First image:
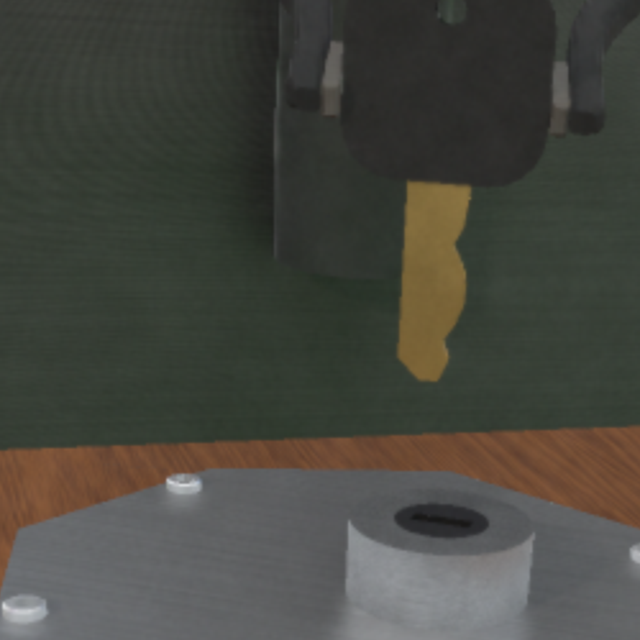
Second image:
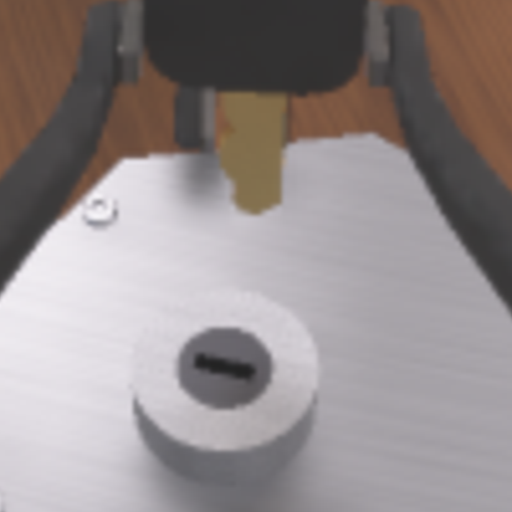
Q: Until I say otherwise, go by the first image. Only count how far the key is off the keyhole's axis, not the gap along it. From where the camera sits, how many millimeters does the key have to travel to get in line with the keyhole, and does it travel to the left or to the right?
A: 3.4 mm, to the right
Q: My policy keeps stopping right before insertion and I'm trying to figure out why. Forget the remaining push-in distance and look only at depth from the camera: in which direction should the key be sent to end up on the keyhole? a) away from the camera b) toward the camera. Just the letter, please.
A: a
